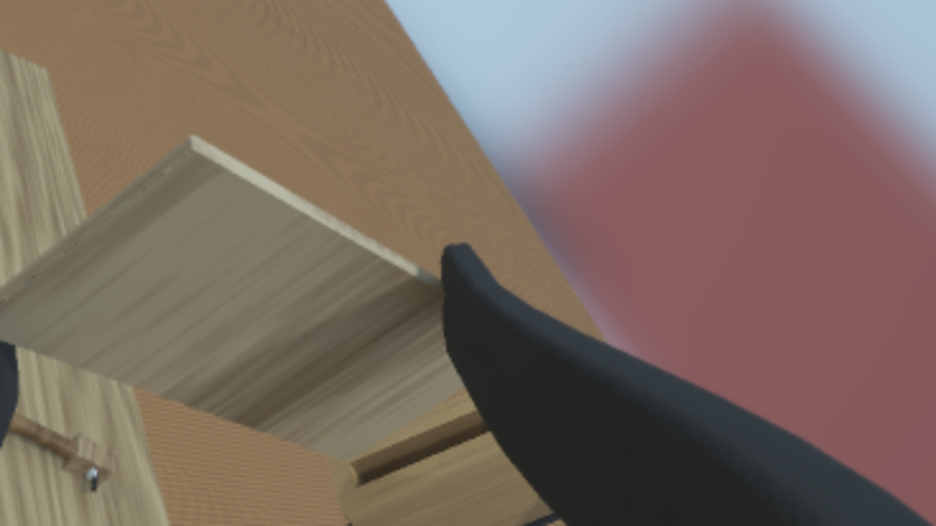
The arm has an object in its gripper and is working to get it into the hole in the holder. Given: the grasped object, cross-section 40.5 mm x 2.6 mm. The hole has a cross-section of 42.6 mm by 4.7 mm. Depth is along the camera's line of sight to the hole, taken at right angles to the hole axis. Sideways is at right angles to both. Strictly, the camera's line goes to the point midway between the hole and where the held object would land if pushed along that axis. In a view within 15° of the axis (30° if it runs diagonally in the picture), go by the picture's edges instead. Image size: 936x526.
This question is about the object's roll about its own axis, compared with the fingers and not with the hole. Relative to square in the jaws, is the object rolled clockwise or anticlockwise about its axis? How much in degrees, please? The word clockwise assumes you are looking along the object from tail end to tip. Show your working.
Across its tip, its midline runs from [345, 455] to [531, 337]
Square in the fingers, that would run from [343, 442] to [536, 350]
So it's rolled about 7° anticlockwise
Answer: 7° anticlockwise
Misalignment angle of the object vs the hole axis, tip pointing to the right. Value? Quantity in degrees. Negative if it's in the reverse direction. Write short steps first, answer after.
Tip at [435, 398]
50 mm back along its center line: [230, 305]
If it were straight, that would be at [343, 232]
The difference has a component of 135.6 px to the left
At about 7.35 px/mm, that's 135.6 / 7.35 = 18.4 mm
Its tail end leans asin(18.4 / 50) = 22° that way, so its tip points to the right
Answer: 22
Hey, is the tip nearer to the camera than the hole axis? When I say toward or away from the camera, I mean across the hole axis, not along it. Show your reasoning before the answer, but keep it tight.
Tip at [435, 398], hole at [464, 428]
Gap along the axis ≈ 10.4 mm
Pushed straight in, it lands at [450, 425]
Its miss has a component of 9.9 px further from the camera
Scale that way ≈ 5.39 px/mm
Offset = 9.9 / 5.39 = 1.8 mm
Answer: no
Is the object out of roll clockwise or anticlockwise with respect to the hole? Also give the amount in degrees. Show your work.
Across its tip, its midline runs from [345, 455] to [531, 337]
Matched to the hole, that would run from [346, 459] to [529, 333]
So it's rolled about 2° clockwise
Answer: 2° clockwise
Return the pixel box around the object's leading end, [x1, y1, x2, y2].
[343, 331, 534, 462]
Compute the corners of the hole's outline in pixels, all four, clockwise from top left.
[349, 463], [572, 369], [583, 392], [356, 487]
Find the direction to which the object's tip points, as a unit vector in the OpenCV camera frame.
[0.62, 0.47, 0.63]
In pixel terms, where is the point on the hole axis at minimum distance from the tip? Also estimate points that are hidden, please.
[450, 401]
